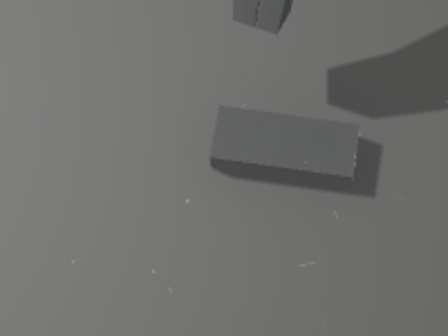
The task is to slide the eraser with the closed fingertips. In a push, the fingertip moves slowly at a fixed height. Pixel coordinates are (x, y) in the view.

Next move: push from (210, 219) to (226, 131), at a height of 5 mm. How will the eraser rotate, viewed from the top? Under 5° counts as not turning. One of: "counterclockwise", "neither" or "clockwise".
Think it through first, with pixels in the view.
In the view, it goes mostly up.
The center of mass is at (285, 146).
The push's line passes left of the center of mass.
Pushing up, left of the center of mass, turns it clockwise.
Answer: clockwise
